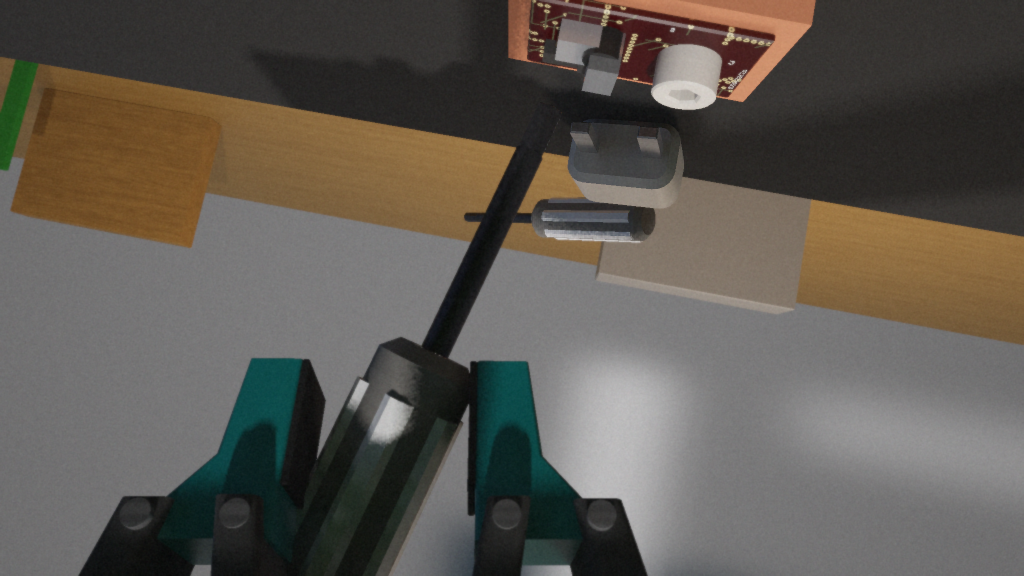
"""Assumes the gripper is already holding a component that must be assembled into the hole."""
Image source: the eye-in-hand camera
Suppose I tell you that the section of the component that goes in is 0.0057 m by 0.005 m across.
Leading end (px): (550, 109)
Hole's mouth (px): (682, 97)
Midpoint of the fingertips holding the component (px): (394, 380)
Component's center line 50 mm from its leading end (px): (442, 335)
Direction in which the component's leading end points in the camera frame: [0.42, -0.90, 0.10]
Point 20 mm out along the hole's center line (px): (666, 192)
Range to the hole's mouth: 14.6 cm
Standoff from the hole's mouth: 7.6 mm
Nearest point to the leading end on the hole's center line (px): (676, 133)
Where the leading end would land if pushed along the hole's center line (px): (557, 73)

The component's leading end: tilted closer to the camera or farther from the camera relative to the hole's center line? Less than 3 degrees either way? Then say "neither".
neither

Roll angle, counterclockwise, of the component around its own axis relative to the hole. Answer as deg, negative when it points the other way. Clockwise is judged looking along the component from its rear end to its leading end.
-2

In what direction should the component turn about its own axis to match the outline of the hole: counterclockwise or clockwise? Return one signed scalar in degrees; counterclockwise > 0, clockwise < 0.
+2

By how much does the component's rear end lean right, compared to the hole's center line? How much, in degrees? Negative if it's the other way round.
-14

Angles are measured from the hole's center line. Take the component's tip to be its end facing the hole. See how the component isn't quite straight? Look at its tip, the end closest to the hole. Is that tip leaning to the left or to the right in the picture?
Right
